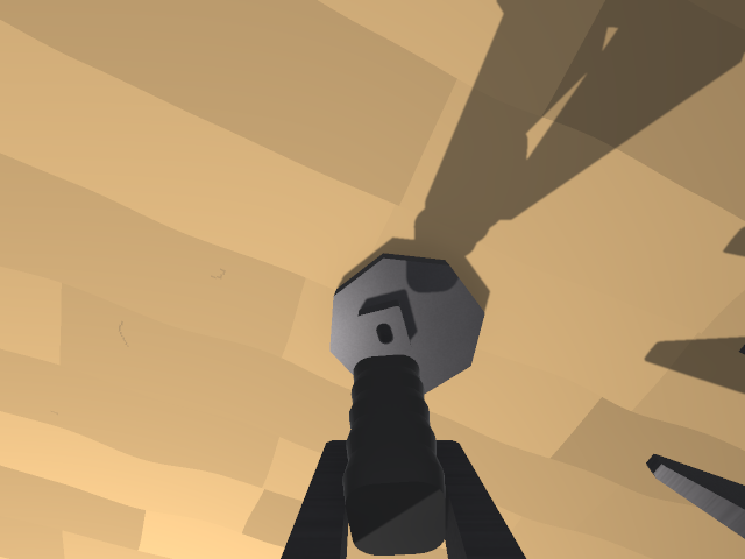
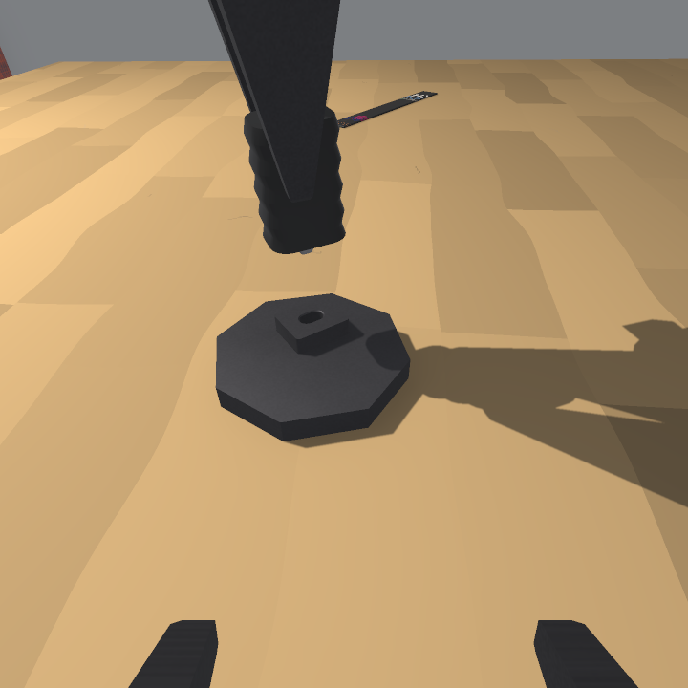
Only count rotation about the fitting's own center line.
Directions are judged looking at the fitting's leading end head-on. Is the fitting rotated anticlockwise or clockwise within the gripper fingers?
clockwise
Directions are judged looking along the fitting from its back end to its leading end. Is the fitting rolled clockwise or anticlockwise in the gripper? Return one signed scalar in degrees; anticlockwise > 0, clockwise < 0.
5
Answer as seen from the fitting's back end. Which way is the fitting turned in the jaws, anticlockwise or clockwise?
anticlockwise
